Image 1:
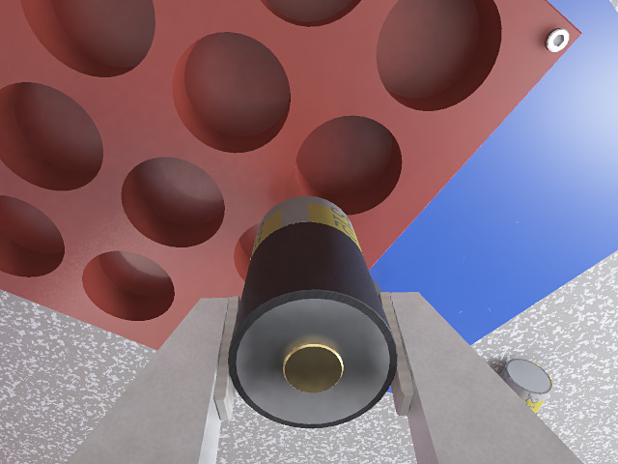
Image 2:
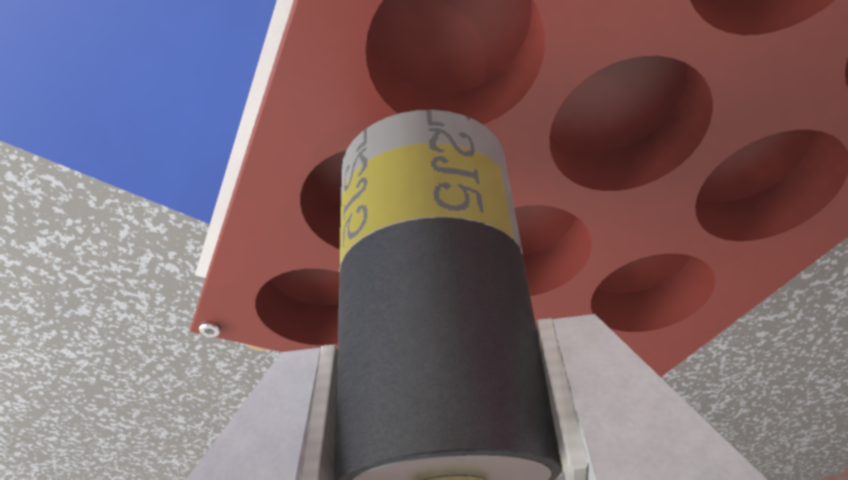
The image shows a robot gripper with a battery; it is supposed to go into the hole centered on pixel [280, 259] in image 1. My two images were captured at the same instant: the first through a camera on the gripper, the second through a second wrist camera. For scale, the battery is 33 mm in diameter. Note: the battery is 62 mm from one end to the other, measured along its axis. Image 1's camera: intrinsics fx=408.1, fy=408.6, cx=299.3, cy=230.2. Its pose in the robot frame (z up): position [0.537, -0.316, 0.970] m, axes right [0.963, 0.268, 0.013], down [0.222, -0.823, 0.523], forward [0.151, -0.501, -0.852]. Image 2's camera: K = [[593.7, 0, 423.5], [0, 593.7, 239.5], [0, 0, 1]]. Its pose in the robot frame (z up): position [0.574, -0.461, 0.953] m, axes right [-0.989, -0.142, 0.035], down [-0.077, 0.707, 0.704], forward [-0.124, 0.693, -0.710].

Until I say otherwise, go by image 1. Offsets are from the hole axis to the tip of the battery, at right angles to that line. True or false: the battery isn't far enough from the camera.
True

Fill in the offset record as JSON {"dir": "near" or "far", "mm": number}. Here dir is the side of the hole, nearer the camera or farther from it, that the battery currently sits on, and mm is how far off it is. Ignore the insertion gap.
{"dir": "near", "mm": 17}

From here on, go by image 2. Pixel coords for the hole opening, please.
(455, 55)

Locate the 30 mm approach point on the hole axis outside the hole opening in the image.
(468, 143)

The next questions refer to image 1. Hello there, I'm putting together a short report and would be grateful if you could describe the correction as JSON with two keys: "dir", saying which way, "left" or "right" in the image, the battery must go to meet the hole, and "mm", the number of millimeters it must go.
{"dir": "left", "mm": 9}

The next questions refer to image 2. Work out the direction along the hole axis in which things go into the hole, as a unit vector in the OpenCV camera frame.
[-0.03, -0.70, 0.71]

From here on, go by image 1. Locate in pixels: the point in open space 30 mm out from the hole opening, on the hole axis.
(278, 313)

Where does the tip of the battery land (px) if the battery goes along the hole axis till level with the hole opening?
(304, 221)

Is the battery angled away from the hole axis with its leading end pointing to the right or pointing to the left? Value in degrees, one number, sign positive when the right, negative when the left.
0

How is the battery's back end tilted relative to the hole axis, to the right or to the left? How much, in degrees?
0 degrees

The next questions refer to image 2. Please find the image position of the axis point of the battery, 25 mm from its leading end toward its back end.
(432, 273)

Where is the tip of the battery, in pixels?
(423, 169)

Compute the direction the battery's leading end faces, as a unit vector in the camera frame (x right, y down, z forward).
[-0.06, -0.82, 0.57]

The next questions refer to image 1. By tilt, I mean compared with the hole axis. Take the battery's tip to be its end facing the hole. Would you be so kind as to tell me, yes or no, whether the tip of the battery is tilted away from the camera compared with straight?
Yes

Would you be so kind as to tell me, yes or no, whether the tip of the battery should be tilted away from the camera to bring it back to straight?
No

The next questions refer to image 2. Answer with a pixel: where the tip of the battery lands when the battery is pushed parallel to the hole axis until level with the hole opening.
(421, 129)

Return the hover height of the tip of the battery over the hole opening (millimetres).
14

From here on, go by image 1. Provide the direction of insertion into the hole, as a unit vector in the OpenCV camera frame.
[-0.01, -0.52, 0.85]

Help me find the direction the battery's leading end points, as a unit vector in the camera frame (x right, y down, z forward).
[-0.01, -0.36, 0.93]

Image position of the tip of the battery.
(305, 243)

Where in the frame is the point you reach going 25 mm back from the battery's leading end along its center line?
(307, 278)
